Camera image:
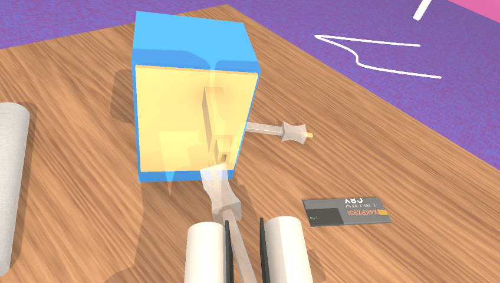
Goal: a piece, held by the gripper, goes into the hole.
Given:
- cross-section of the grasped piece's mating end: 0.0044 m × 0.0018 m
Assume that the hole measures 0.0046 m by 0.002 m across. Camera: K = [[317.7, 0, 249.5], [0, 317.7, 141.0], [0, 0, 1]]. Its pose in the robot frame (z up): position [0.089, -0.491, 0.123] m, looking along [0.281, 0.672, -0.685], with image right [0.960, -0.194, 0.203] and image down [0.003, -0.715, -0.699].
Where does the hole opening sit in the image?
(223, 158)

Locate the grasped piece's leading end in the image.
(210, 163)

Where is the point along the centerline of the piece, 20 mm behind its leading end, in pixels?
(223, 203)

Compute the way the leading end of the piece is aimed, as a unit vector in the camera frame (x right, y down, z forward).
[-0.32, -0.70, 0.63]

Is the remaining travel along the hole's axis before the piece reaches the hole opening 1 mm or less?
yes

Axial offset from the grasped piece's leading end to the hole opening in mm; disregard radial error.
0 mm

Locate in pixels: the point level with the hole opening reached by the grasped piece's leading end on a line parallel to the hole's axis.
(210, 162)

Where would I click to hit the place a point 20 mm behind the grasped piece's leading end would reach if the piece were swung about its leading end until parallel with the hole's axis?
(216, 204)

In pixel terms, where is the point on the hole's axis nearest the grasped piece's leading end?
(223, 158)

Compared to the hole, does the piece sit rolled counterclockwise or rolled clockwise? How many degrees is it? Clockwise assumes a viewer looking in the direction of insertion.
Unclear from this view: probably between 3° clockwise and 31° counterclockwise. A closer look or another angle would help.

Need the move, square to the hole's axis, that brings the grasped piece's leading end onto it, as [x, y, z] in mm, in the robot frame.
[5.2, 0.0, 2.6]

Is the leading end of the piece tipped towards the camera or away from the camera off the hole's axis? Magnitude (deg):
1° towards

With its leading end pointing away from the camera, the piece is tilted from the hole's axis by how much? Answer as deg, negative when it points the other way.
-1

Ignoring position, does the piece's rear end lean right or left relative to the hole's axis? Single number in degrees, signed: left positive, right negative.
-8

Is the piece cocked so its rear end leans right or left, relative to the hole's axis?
right

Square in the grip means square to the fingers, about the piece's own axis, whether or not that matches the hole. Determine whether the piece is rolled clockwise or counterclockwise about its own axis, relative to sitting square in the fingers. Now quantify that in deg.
Unclear from this view: somewhere between 29° clockwise and 5° counterclockwise. A closer look or another angle would help.

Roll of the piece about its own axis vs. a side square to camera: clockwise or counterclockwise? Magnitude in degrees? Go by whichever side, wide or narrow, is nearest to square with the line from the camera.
Can't tell exactly from this view: somewhere between 10° clockwise and 24° counterclockwise. I'd look again from closer, or from another side.

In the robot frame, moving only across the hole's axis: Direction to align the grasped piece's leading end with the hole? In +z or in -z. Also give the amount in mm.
3 mm +z

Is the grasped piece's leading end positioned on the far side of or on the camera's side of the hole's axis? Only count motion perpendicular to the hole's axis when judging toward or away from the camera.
far side

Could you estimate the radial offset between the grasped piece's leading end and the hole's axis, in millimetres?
6
